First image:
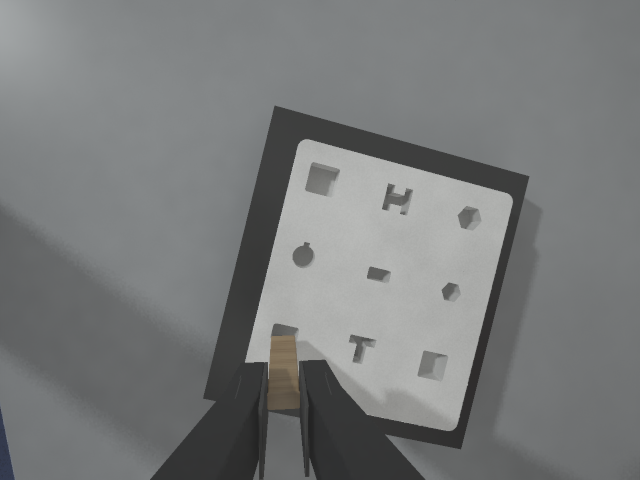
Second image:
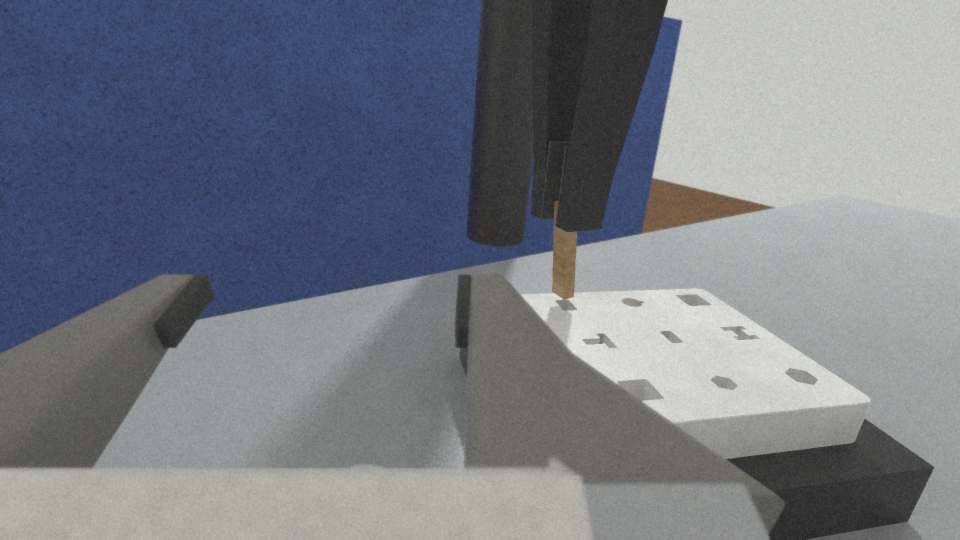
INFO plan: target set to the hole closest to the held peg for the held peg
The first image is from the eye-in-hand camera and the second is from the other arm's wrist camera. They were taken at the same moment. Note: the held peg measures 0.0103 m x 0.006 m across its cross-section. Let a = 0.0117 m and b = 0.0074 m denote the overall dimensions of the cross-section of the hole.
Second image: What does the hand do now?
Swing the held peg's rear end 5.2 degrees right and 4.4 degrees away from the camera, pivoting on its tip. Twist it 14.1 degrees clockwise, as seen from its rear end. Move the held peg 2.1 mm right and 0.8 mm away from the camera. Then push it straight in.
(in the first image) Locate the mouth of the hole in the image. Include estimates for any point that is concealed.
[284, 333]
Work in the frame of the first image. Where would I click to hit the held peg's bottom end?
[283, 342]
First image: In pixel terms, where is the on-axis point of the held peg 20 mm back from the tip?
[283, 364]
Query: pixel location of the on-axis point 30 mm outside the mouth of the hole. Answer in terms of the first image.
[285, 356]
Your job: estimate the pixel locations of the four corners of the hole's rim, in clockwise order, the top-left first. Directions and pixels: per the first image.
[273, 322], [299, 328], [295, 344], [269, 339]
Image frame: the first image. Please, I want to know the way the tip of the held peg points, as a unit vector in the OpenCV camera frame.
[-0.10, -0.15, 0.98]
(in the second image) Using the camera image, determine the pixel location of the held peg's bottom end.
[562, 293]
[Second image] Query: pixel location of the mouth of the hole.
[566, 304]
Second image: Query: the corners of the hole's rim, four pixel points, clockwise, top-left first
[554, 300], [568, 299], [578, 310], [563, 310]
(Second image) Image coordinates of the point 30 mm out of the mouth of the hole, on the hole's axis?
[574, 245]
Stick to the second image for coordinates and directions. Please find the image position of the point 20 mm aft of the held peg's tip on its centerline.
[564, 255]
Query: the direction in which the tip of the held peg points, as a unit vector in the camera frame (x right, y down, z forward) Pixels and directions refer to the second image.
[0.03, 0.91, 0.41]
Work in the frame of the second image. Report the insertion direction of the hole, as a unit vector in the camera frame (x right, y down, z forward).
[-0.07, 0.93, 0.36]
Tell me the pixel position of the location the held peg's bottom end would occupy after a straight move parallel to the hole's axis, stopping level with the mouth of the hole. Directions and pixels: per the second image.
[561, 304]
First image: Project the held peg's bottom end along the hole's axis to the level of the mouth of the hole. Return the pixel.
[283, 338]
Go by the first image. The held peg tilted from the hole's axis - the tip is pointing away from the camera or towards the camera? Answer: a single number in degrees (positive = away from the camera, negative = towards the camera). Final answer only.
-6.8
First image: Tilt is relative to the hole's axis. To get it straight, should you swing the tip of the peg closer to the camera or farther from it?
farther
